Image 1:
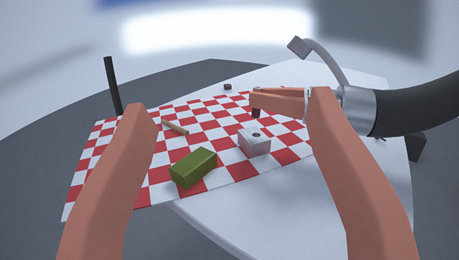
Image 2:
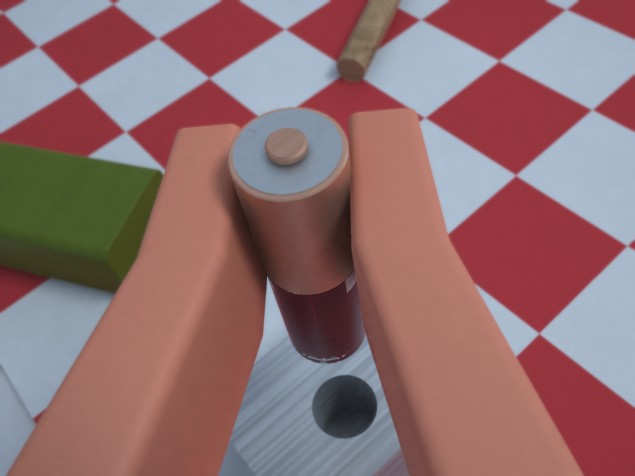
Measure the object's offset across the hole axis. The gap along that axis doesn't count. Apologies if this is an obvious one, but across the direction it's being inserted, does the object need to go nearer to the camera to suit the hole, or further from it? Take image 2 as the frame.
nearer
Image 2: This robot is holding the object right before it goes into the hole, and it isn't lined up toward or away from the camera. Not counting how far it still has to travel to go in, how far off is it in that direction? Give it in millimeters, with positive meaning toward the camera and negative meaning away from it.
-2 mm
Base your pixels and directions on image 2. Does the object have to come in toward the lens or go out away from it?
in
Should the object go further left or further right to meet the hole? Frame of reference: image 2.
left
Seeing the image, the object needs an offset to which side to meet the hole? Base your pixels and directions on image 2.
The left
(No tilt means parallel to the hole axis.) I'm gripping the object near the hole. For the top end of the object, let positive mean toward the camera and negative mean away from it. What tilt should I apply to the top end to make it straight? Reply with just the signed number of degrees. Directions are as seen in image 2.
-3
